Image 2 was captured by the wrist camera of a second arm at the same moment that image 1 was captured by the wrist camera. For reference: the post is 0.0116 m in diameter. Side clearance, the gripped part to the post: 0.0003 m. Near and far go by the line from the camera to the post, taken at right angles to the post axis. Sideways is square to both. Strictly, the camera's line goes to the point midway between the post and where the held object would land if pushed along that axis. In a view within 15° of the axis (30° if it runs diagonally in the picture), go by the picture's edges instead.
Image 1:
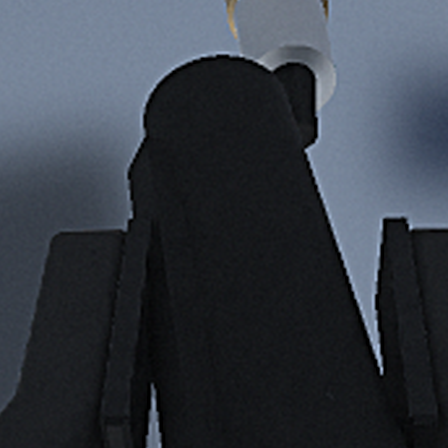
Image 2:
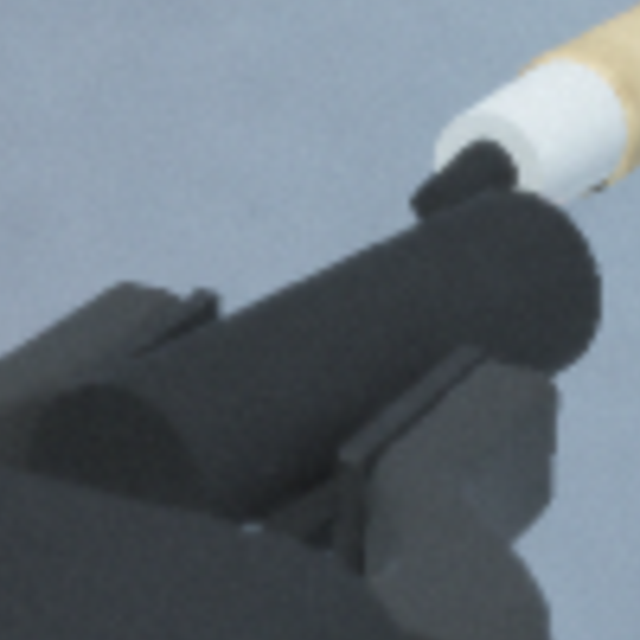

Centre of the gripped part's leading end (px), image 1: (216, 116)

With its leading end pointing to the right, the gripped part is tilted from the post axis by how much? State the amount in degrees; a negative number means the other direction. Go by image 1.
-5

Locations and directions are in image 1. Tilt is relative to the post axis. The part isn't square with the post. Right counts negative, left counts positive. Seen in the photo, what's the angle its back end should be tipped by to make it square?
5°
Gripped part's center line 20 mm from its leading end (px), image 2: (377, 358)

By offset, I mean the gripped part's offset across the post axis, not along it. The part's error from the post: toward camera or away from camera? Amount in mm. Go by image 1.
Toward camera, 5 mm.

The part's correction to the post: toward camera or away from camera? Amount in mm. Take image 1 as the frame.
Away from camera, 5 mm.
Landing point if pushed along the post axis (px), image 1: (215, 111)
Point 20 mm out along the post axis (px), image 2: (300, 281)
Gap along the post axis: 1 mm
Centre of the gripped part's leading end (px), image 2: (521, 281)

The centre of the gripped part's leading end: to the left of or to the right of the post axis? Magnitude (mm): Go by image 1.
9 mm left

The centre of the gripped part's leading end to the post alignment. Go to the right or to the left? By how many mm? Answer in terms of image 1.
9 mm right
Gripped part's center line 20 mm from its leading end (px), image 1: (247, 245)
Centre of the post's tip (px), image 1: (301, 136)
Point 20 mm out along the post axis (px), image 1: (326, 265)
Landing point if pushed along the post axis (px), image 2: (526, 278)
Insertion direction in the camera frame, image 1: [-0.08, -0.67, 0.74]
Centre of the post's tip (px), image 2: (429, 206)

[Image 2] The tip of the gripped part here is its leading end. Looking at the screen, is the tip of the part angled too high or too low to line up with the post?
Too low

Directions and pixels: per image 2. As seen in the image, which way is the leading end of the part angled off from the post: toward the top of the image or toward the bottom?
bottom
